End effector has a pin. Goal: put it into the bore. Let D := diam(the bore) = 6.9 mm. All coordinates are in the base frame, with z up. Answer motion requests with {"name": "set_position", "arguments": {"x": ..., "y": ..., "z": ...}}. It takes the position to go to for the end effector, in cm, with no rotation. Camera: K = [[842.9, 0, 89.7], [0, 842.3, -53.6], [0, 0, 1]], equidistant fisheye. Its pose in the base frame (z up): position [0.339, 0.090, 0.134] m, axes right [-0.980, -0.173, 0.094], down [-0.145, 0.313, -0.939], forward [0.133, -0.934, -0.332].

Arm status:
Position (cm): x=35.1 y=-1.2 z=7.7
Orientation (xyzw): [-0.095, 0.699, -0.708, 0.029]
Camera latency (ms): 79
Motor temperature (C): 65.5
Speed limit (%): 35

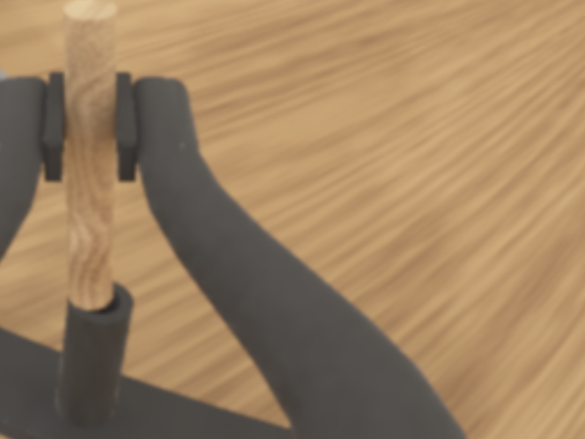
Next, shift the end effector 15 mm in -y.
{"name": "set_position", "arguments": {"x": 35.1, "y": -2.7, "z": 7.7}}
